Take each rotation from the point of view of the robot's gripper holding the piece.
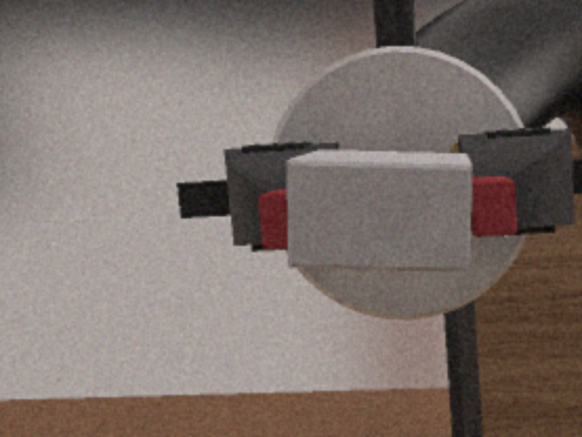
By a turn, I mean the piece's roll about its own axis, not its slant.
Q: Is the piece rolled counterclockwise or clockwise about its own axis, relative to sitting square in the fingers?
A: Counterclockwise
